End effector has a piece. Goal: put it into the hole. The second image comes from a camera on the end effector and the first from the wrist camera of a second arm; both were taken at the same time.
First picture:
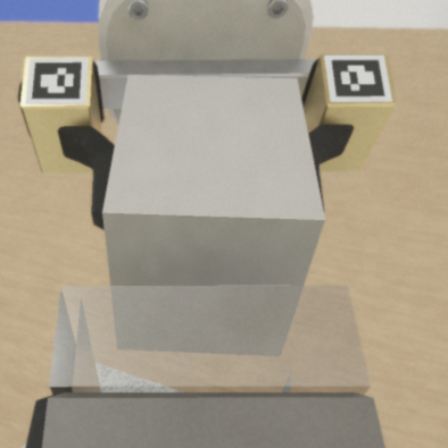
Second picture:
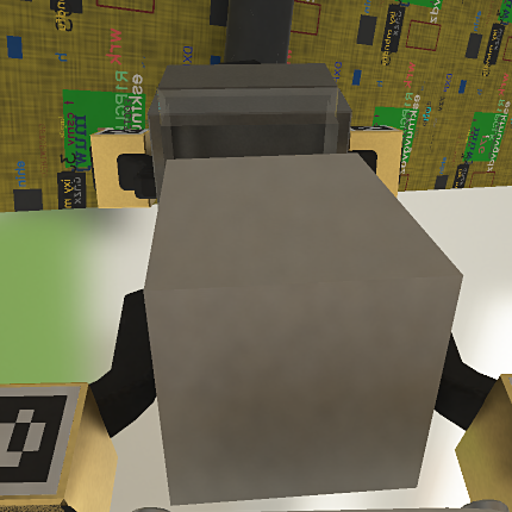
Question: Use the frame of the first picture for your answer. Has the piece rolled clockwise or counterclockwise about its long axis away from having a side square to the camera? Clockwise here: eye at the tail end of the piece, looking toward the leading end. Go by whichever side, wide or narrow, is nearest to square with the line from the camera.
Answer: Counterclockwise
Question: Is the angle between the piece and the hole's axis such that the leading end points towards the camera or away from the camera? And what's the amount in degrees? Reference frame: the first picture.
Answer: Towards, 5.4 degrees
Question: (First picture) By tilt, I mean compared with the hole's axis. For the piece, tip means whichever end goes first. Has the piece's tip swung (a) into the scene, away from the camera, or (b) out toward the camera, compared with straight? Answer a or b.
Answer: b
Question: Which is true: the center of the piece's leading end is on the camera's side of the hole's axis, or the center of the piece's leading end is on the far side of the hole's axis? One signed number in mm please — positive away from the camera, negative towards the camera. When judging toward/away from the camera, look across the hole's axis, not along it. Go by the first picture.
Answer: -1.5
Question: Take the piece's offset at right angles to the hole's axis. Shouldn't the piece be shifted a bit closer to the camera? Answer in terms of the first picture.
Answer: No
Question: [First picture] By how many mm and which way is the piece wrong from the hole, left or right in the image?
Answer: 2.7 mm right
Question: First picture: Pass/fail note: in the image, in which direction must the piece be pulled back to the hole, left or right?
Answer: Left
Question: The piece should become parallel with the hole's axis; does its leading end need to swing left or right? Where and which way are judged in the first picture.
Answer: Right
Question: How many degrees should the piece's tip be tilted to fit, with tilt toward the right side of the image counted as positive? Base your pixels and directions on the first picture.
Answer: 2.7°
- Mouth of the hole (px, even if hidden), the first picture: (195, 359)
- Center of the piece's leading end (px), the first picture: (204, 295)
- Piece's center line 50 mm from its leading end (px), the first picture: (205, 163)
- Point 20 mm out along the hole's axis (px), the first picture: (191, 285)
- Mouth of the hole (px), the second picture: (250, 204)
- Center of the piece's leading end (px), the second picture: (262, 242)
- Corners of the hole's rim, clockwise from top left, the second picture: (160, 126), (339, 123), (325, 270), (175, 273)
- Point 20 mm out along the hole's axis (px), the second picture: (252, 245)
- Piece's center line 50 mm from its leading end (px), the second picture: (295, 385)
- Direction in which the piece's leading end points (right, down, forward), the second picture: [-0.08, -0.49, 0.87]
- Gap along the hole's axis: 15.7 mm
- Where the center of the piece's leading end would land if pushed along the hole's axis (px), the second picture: (260, 210)
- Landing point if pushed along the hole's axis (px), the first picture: (207, 355)
